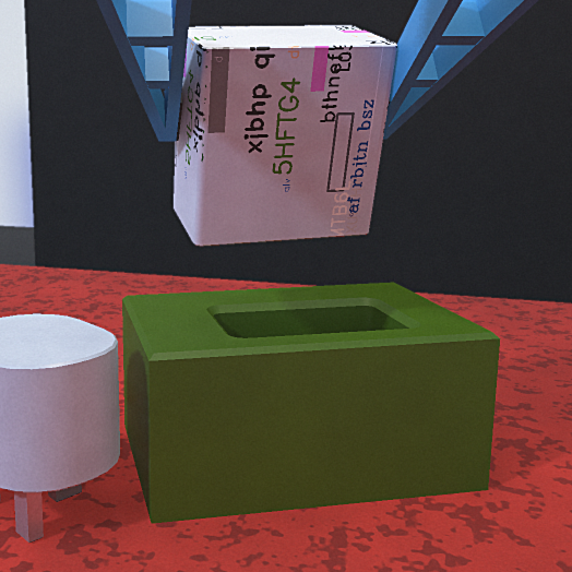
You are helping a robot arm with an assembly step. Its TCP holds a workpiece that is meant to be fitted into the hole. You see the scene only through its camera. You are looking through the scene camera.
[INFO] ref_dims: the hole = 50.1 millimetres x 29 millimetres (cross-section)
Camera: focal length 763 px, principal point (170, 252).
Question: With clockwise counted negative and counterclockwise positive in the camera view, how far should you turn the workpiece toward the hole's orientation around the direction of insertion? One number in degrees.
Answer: -3°
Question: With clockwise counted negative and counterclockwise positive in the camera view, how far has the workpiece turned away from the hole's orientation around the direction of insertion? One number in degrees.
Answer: +3°
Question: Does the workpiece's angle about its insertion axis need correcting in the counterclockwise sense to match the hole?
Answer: No.
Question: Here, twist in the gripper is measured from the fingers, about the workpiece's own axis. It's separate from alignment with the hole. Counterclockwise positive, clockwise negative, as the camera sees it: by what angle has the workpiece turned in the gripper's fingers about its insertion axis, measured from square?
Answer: 9°
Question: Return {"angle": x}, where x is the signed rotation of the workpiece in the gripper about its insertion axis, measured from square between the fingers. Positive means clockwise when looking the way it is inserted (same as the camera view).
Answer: {"angle": -9}
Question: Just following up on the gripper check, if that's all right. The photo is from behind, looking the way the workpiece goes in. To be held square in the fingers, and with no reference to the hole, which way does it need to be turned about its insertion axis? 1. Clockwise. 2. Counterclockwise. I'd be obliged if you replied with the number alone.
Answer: 1
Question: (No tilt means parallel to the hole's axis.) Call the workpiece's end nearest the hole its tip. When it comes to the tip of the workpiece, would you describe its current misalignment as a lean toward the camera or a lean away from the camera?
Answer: Away
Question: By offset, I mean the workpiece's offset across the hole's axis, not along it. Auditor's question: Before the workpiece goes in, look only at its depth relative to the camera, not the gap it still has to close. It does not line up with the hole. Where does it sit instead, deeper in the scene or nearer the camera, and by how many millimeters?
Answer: Nearer the camera, 3.7 mm
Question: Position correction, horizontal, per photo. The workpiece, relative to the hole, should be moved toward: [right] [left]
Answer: Right
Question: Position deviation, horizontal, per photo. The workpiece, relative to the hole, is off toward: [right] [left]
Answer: Left
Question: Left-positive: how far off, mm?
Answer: 11.9 mm
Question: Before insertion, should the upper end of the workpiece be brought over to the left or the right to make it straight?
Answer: left
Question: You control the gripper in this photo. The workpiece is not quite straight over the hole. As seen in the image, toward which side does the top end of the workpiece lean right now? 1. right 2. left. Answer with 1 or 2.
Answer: 1
